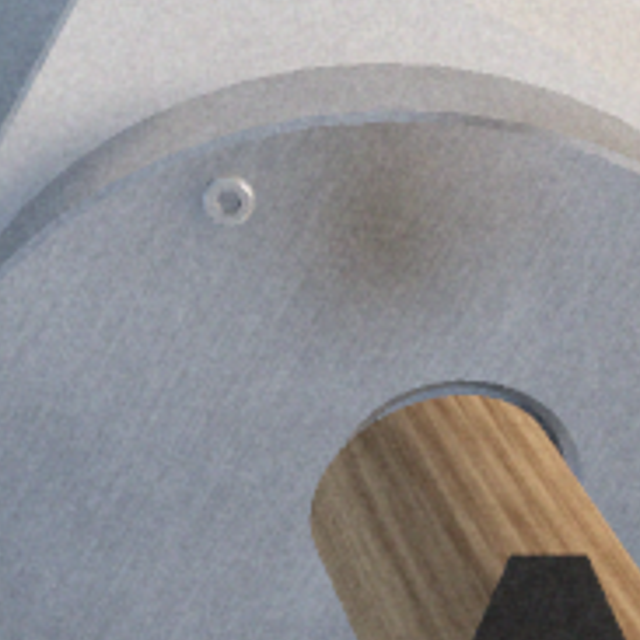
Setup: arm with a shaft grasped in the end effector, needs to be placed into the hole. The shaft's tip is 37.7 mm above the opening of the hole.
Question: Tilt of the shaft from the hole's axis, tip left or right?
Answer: left

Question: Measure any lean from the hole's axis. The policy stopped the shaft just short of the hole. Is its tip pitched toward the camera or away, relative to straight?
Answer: Its tip is pitched toward the camera.

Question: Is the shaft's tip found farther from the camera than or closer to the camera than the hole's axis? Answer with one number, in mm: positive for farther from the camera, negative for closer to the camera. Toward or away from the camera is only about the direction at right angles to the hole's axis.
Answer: -24.2

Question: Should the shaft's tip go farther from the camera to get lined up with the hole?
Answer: yes

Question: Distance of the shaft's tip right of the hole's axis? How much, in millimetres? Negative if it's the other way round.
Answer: -3.4
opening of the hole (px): x=457, y=490
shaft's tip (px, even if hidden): x=428, y=488
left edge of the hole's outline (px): x=347, y=512
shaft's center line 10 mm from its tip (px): x=459, y=543
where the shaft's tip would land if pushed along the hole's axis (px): x=399, y=344
